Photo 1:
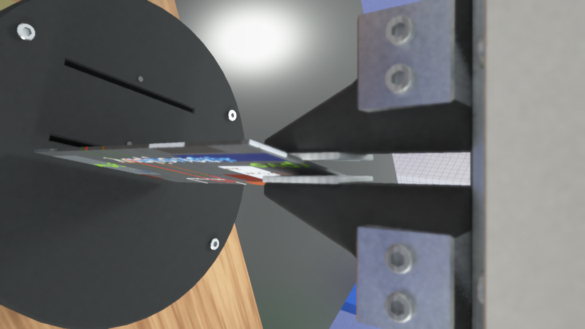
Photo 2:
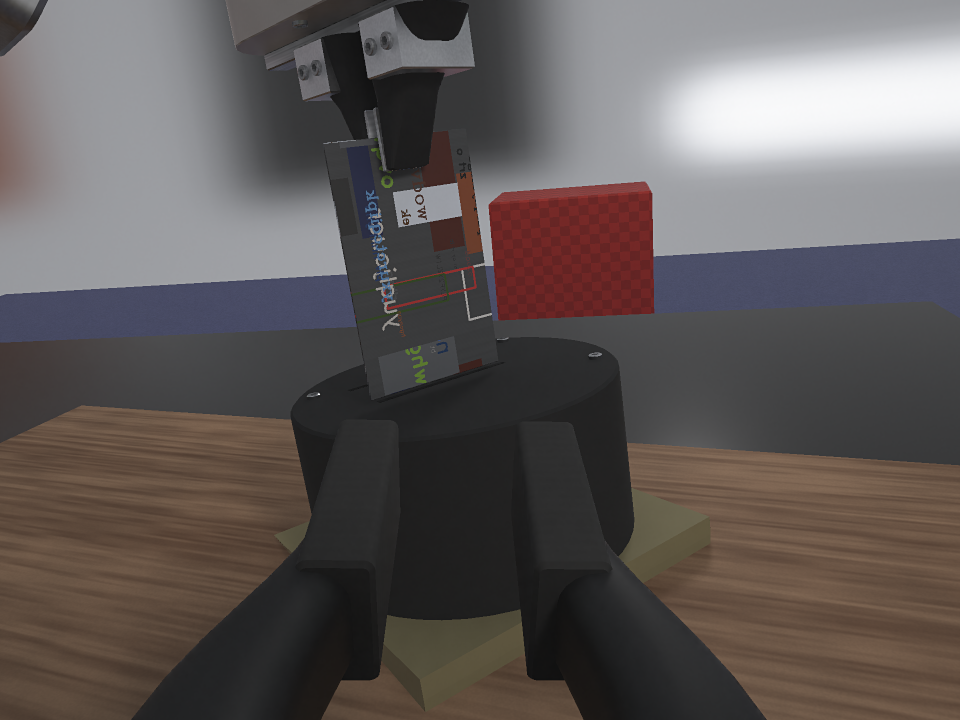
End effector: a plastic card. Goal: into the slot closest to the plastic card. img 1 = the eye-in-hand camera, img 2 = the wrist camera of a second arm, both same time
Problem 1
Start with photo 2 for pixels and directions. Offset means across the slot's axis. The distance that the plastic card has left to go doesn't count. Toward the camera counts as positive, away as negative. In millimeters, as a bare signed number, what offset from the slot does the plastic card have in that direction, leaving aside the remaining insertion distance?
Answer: 7.7
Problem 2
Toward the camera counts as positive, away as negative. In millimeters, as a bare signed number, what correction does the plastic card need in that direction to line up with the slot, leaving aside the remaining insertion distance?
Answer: -7.7
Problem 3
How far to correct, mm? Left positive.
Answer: -2.2 mm
